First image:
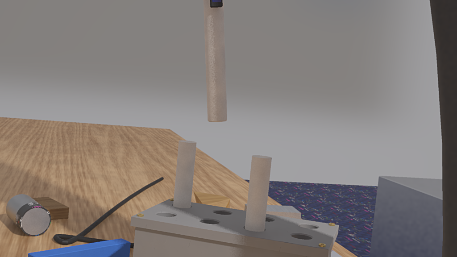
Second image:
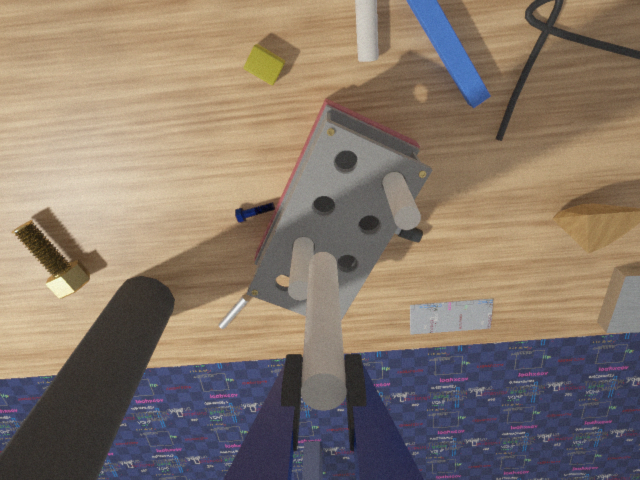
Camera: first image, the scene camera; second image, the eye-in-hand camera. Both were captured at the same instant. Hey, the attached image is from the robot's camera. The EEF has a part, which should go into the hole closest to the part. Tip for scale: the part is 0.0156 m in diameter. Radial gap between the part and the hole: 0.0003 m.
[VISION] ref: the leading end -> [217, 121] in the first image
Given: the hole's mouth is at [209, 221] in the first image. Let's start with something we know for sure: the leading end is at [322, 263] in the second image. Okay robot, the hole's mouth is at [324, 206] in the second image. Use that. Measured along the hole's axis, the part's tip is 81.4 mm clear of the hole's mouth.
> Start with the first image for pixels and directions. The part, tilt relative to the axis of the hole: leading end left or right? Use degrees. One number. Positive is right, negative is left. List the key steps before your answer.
Leading end at [217, 121]
50 mm back along its center line: [215, 58]
If it were straight, that would be at [223, 58]
The difference has a component of 8.0 px left
At about 1.27 px/mm, that's 8.0 / 1.27 = 6.3 mm
Its rear end leans asin(6.3 / 50) = 7° that way, so its leading end points right
Answer: 7
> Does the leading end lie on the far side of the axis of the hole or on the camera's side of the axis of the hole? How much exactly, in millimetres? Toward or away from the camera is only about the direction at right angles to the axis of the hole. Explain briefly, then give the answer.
The first image: leading end at [217, 121], hole at [209, 221]
The second image: leading end at [322, 263], hole at [324, 206]
Let g be the gap along the axis, d the offset away from the first image's camera, and s the offset to the right in the first image
s ≈ -1.2 mm
In the first image it looks 78.9 mm out along the axis: 0.97 g + 0.24 d = 78.9
In the second image it looks -0.6 mm across the axis (right is positive): 0.99 d - 0.15 s = -0.6
Solving: g = 81.5 mm, d = -0.8 mm
Answer: 0.8 mm to the camera's side
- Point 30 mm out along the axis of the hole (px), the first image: [212, 184]
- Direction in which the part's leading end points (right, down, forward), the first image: [0.03, 0.99, 0.10]
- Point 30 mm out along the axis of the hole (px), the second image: [324, 224]
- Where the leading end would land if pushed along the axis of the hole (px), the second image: [323, 204]
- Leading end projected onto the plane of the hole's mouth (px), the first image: [208, 221]
